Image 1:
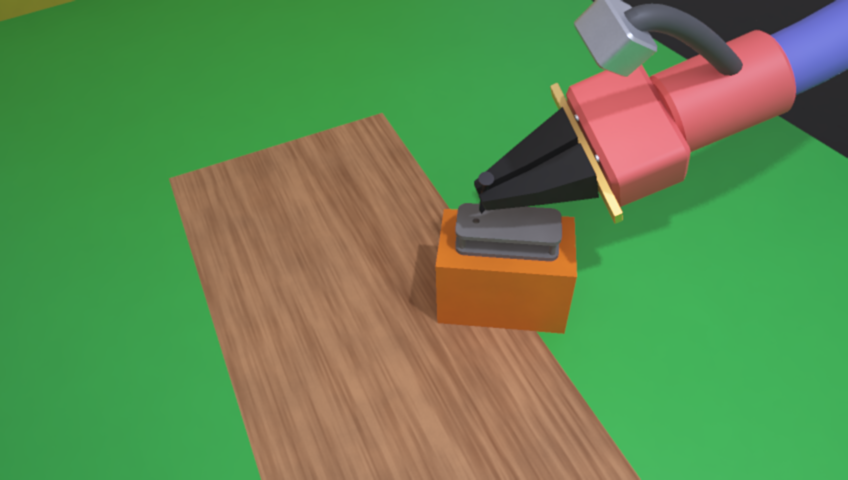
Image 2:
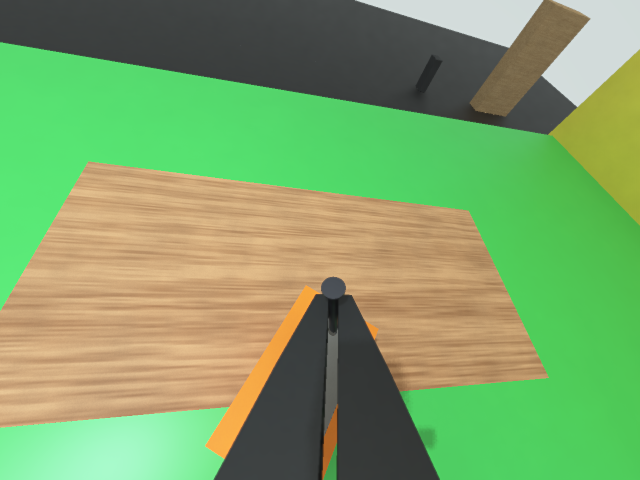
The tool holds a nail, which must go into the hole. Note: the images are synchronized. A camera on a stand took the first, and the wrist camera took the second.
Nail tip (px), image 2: (333, 332)
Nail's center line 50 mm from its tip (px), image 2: (333, 290)
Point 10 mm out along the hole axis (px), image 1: (476, 211)
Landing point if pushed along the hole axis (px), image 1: (481, 221)
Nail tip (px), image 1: (481, 213)
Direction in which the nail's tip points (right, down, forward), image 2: [0.01, 0.64, 0.77]
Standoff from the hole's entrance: 0.0088 m
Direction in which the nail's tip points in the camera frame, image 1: [0.02, 0.42, 0.91]
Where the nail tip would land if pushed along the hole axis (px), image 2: (329, 336)

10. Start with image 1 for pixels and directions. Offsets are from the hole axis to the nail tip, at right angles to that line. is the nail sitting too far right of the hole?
yes
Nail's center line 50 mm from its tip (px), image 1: (485, 180)
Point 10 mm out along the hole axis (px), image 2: (337, 326)

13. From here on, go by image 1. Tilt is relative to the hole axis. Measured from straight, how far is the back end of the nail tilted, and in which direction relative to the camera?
17°, toward the camera

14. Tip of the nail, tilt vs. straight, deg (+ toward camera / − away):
-17°
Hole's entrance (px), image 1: (476, 220)

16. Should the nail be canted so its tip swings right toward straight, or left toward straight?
Right

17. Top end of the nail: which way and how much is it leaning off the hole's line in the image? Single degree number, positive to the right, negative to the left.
2°
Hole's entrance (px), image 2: (332, 331)

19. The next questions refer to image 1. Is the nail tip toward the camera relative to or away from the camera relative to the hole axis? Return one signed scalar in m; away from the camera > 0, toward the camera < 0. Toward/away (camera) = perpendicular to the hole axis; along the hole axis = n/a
-0.0005

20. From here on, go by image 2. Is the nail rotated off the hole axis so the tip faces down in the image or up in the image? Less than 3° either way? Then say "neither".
Down

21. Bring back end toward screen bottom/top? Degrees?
Toward screen bottom, 5°
